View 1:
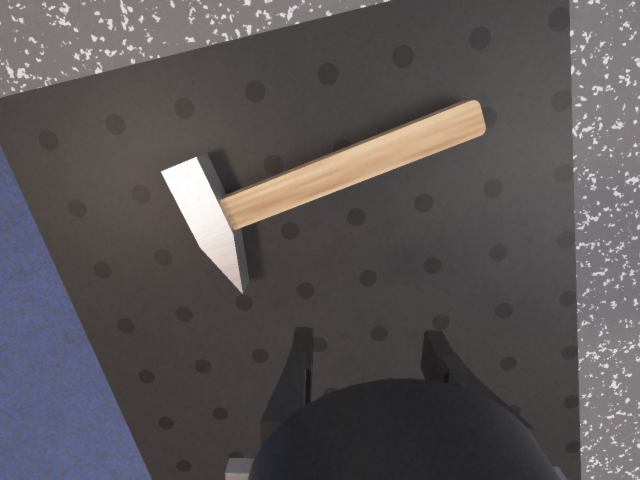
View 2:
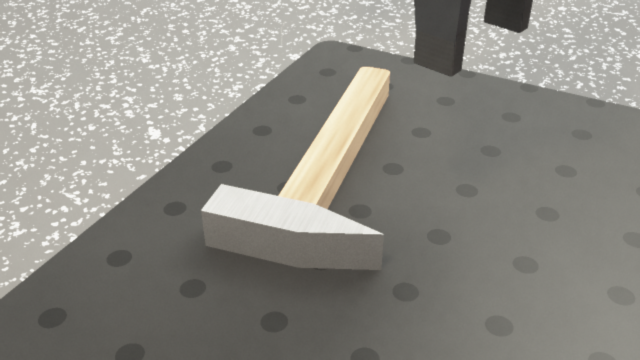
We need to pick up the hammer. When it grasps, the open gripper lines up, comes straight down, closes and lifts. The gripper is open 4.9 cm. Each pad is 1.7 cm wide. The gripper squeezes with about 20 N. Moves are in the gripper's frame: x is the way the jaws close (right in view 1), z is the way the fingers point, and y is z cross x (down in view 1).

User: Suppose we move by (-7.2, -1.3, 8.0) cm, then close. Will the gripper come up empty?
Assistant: No.
